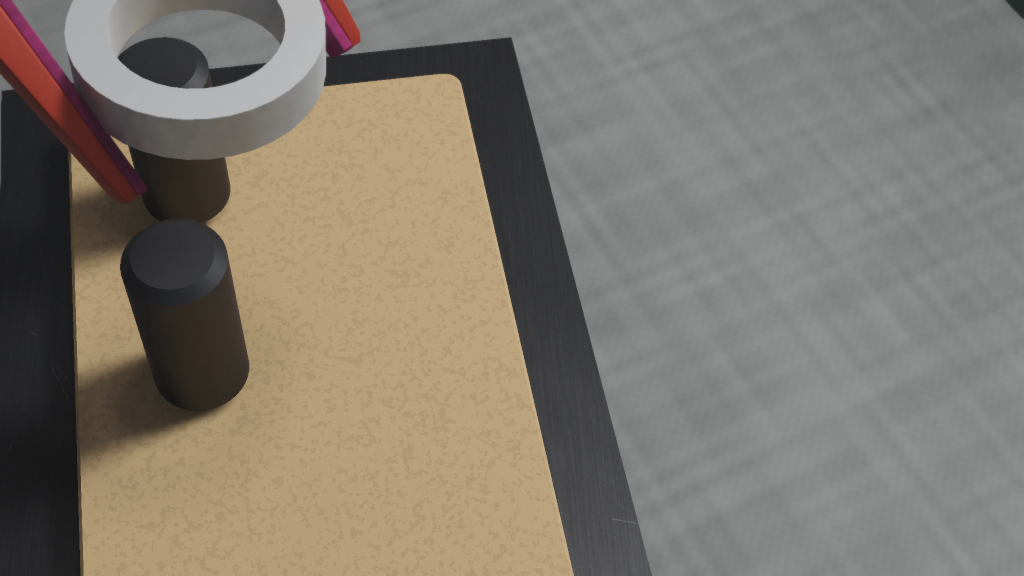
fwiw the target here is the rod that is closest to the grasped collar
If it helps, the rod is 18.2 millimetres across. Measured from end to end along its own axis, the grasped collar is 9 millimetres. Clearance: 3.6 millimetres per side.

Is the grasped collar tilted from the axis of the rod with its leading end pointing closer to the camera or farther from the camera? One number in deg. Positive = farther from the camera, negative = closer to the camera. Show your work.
If it were straight, the grasped collar would be seen about 43° from end-on
It's seen about 45° from end-on
Its upper end leans 45 - 43 = 2° farther from the camera, so its leading end points closer to the camera
Answer: -2
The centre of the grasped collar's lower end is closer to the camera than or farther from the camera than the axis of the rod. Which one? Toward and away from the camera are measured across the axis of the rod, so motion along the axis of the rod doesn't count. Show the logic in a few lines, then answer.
Leading end at (201,68), rod at (172,254)
Gap along the axis ≈ 39.8 mm
Pushed straight on, it lands at (231,225)
Its miss has a component of 17.4 px farther from the camera
Scale that way ≈ 4.69 px/mm
Offset = 17.4 / 4.69 = 3.7 mm
Answer: Farther
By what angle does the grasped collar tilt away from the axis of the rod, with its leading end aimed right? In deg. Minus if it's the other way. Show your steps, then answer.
Leading end at (201,68)
10 mm back along its center line: (196,18)
If it were straight, that would be at (192,20)
The difference has a component of 3.9 px right
At about 7.05 px/mm, that's 3.9 / 7.05 = 0.6 mm
Its upper end leans asin(0.6 / 10) = 3° that way, so its leading end points left
Answer: -3
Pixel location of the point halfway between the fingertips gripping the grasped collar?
(243,121)
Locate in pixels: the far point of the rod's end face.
(165,222)
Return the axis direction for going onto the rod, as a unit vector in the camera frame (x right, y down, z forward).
[-0.05, 0.55, 0.83]
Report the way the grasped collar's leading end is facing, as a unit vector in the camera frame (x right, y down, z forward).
[-0.10, 0.59, 0.80]
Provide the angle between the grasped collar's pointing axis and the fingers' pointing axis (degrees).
50
